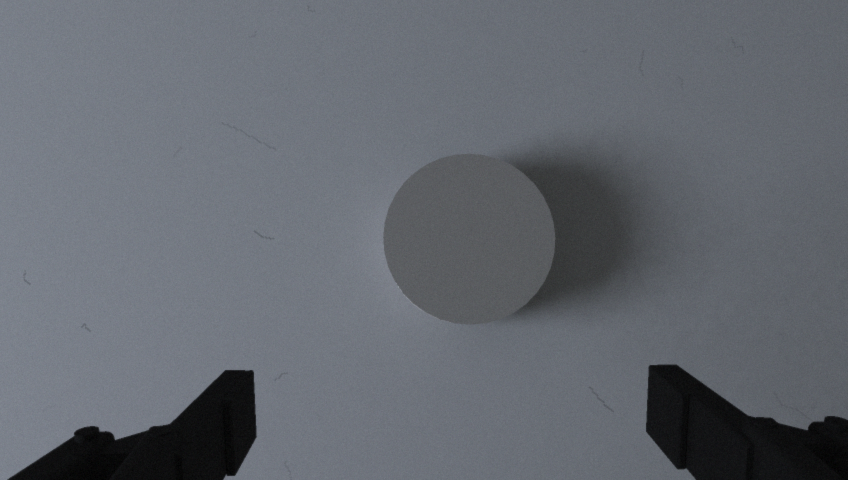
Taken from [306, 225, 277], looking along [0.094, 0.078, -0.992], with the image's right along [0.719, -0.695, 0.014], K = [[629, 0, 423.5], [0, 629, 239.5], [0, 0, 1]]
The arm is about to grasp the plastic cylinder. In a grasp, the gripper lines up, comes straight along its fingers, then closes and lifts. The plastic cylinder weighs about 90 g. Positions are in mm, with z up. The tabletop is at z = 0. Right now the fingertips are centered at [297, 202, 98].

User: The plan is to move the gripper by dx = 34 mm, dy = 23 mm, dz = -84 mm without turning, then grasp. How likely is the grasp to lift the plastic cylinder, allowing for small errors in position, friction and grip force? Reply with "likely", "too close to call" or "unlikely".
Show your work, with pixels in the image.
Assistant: Open fingertips: [328, 277] and [588, 275]
Their height above the table: 14 mm
Way in: clear.
The fingers overlap it by 16 mm from their tips.
Width at the pads: 67 mm
Once gripped, the pads press on it about 10° from head-on.
Weight: about 90 g
Center of mass: [466, 241]
The pads can hold that.
Answer: likely

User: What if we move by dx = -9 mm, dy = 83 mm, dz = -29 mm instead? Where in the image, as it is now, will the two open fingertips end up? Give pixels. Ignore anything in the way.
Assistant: [88, 225] and [417, 222]

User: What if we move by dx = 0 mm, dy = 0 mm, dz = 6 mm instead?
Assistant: [249, 406] and [654, 401]

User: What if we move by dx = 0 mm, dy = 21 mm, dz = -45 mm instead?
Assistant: [248, 342] and [557, 338]

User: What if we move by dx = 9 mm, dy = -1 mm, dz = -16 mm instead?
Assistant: [294, 376] and [651, 372]
